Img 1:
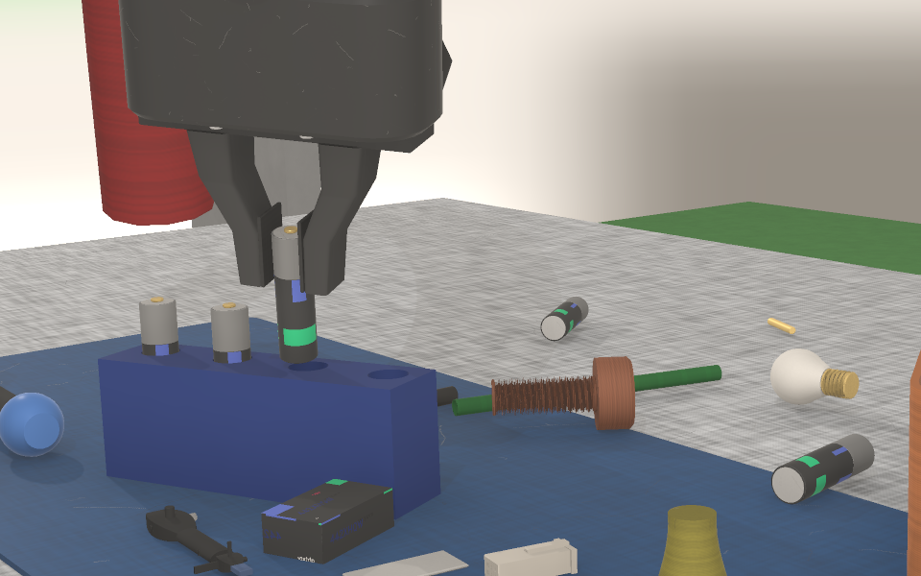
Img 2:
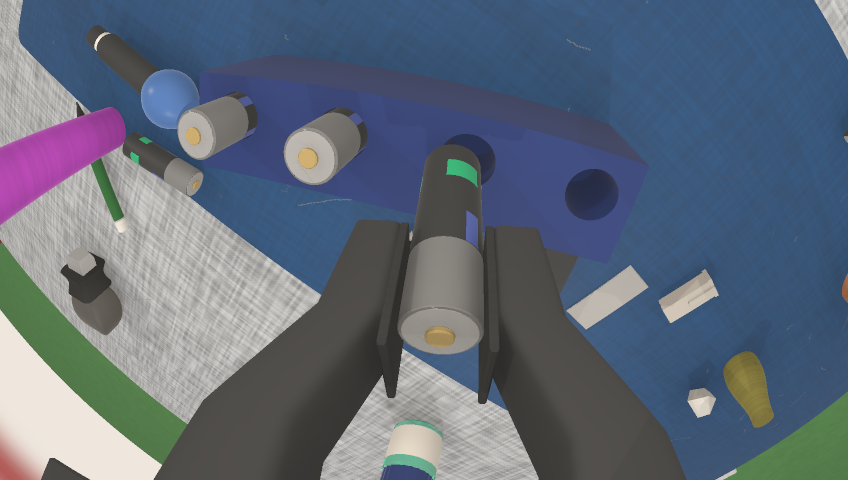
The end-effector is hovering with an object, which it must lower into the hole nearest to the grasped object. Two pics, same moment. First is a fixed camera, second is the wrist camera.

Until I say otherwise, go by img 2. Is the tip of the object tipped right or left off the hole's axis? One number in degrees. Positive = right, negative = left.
-8

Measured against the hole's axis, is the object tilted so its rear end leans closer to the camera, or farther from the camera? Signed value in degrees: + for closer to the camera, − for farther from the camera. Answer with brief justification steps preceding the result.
If it were straight, the object would be seen about 21° from end-on
It's seen about 32° from end-on
Its rear end leans 32 - 21 = 11° farther from the camera, so its tip points closer to the camera
=> -11

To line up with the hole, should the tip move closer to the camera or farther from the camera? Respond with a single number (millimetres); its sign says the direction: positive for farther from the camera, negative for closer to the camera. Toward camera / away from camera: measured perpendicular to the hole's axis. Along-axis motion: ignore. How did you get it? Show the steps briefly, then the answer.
Img 2: tip at [452, 168], hole at [466, 161]
Img 1: tip at [298, 355], hole at [308, 366]
Let g be the gap along the axis, d the offset away from img 2's camera, and s the offset to the right in img 2
s ≈ -3.0 mm
In img 2 it looks 2.6 mm out along the axis: 0.33 g + 0.94 d + 0.04 s = 2.6
In img 1 it looks 4.1 mm out along the axis: 0.97 g - 0.17 d - 0.15 s = 4.1
Solving: g = 4.0 mm, d = 1.5 mm
=> -1.5
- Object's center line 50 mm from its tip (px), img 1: [290, 231]
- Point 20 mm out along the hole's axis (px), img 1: [305, 313]
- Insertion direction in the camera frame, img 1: [0.04, 0.98, 0.18]
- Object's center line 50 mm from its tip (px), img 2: [440, 333]
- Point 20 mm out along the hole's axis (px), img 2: [458, 190]
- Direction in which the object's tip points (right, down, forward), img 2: [0.09, -0.67, 0.73]
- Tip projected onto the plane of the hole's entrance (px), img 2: [454, 163]
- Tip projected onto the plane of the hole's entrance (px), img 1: [299, 366]
